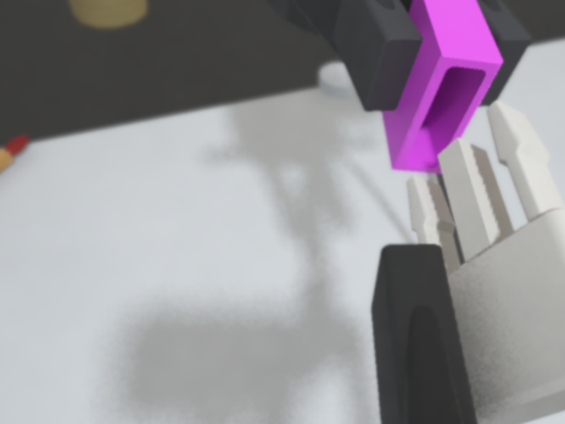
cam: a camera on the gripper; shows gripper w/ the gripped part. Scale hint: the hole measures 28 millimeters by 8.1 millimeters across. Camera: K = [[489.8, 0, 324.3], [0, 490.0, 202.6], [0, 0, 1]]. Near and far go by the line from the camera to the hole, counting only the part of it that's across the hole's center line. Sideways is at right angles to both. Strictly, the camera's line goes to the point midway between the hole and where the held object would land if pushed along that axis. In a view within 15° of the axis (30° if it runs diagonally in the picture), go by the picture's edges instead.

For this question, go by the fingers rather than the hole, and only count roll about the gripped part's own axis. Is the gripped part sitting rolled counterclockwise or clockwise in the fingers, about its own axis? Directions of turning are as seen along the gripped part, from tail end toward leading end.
Clockwise

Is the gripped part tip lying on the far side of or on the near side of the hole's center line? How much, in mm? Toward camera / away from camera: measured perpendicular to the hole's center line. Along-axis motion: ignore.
Near side, 3.3 mm

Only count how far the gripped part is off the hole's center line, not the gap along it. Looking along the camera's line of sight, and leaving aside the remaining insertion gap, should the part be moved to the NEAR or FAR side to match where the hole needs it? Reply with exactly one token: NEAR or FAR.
FAR

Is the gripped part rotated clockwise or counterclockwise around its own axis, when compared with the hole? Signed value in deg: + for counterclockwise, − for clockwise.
-21

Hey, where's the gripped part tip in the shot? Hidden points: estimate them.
(461, 151)

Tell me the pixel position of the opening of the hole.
(441, 122)

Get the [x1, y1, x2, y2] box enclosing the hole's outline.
[403, 65, 488, 168]

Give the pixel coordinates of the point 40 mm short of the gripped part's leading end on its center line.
(524, 359)

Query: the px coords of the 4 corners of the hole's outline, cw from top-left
(448, 65), (488, 70), (436, 168), (403, 165)

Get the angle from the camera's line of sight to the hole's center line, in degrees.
46°

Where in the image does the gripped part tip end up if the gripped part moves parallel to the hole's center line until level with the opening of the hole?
(448, 108)

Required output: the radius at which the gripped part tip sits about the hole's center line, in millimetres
3.9 mm
